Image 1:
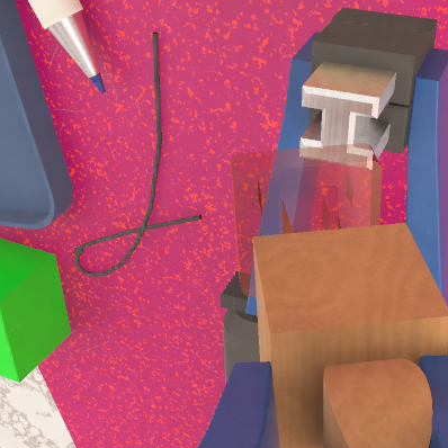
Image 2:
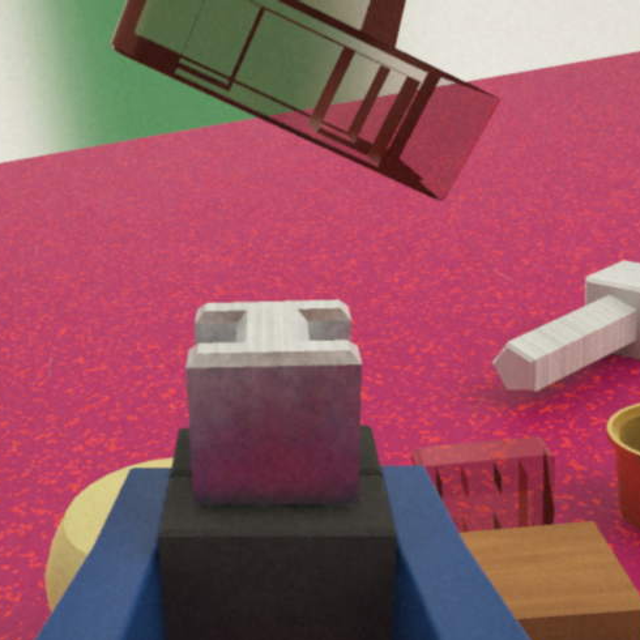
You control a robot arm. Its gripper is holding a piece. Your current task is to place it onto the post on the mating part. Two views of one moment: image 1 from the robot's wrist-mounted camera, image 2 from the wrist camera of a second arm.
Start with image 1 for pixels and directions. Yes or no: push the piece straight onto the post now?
No. Tilt the piece's rear end 27° to the left, pivoting on its leading end. Turn it 3° clockwise, as seen from its rear end. Shift the piece 8.0 mm toward the top of the picture. Then guide it straight on.
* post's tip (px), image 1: [336, 130]
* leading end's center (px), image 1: [302, 211]
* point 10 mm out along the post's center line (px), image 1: [323, 148]
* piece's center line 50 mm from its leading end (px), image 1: [346, 357]
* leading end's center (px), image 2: [270, 107]
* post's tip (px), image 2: [272, 324]
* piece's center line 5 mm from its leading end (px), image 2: [294, 55]
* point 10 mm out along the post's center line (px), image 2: [270, 238]
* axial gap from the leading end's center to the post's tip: 24.6 mm
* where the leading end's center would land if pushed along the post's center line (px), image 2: [274, 351]
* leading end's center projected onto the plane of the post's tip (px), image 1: [334, 161]
